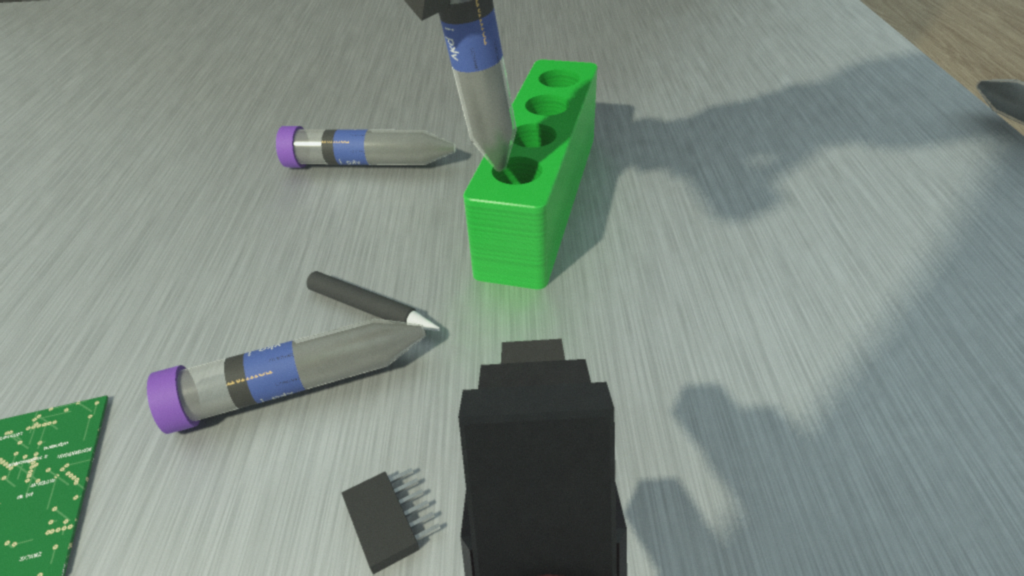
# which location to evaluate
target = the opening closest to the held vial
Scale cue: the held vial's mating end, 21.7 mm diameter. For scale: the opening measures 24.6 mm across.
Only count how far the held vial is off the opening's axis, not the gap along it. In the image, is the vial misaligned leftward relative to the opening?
Yes
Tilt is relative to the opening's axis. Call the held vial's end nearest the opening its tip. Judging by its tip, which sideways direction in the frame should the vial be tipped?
Left
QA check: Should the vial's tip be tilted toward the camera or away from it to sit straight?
The tip should be tilted 2° toward the camera.
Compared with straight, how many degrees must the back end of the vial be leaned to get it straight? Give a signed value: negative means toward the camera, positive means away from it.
+2°
